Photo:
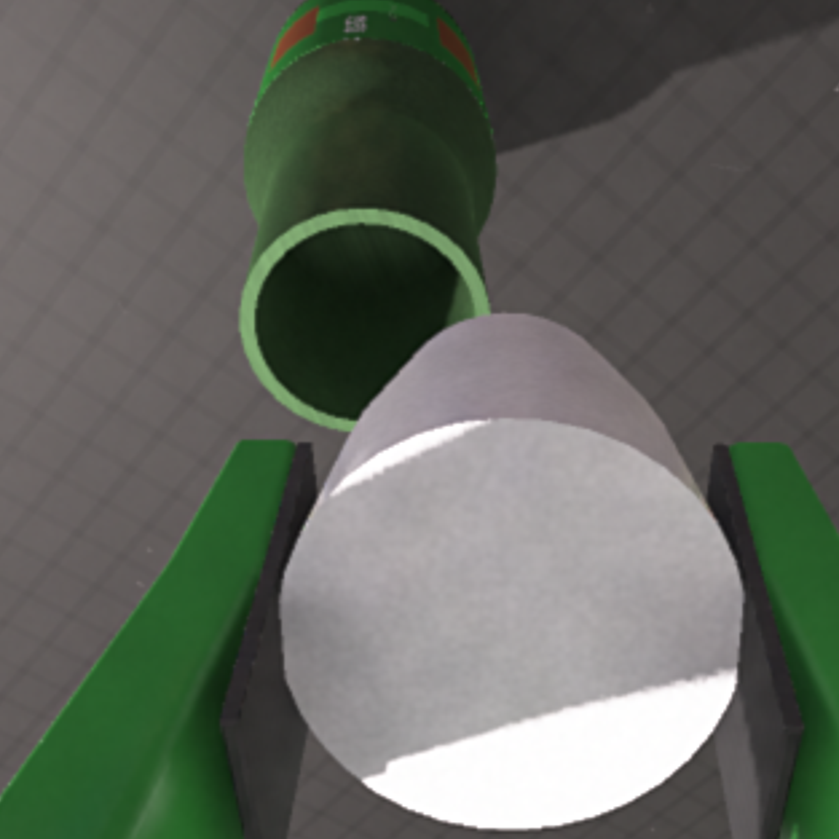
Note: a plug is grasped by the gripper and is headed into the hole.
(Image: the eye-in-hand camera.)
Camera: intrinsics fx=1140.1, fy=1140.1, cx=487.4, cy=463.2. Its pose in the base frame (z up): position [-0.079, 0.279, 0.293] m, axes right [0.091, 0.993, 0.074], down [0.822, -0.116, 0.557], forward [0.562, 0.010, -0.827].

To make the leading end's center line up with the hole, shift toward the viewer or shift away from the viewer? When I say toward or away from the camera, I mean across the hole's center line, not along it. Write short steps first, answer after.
Leading end at (507,427), hole at (366,327)
Gap along the axis ≈ 45.5 mm
Pushed straight in, it lands at (478,256)
Its miss has a component of 65.1 px toward the viewer
Scale that way ≈ 6.38 px/mm
Offset = 65.1 / 6.38 = 10.2 mm
So: Away
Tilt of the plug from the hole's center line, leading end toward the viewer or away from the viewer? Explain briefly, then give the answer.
Leading end at (507,427)
30 mm back along its center line: (509,549)
If it were straight, that would be at (537,612)
The difference has a component of 58.1 px toward the viewer
At about 9.06 px/mm, that's 58.1 / 9.06 = 6.4 mm
Its tail end leans asin(6.4 / 30) = 12° that way, so its leading end points away from the viewer
So: Away
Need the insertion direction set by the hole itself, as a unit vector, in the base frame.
[0.00, 0.00, -1.00]
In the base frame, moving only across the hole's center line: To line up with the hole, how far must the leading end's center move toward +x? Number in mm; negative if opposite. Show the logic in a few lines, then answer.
Move to the right ≈ -16.7 mm, along [0.07, 1.00, 0.00]
Move away from the viewer ≈ 10.2 mm, along [1.00, -0.07, 0.00]
x: -16.7 × 0.07 + 10.2 × 1.0 = 9.0 mm
So: 9.0
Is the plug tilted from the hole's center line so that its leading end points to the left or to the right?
Right
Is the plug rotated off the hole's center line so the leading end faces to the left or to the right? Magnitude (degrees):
Right, 4°
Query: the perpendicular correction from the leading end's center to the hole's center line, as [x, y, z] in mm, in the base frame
[9.0, -17.3, 0.0]
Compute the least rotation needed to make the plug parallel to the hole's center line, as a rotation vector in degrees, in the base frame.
[-4, 13, 0]
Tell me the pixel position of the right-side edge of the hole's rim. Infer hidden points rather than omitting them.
(476,321)
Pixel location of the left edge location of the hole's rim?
(255,333)
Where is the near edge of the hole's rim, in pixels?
(357,223)
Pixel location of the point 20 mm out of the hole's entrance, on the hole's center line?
(364,397)
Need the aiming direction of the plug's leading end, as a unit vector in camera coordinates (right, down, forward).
[0.01, -0.37, 0.93]
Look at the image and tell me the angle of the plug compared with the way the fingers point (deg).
14°
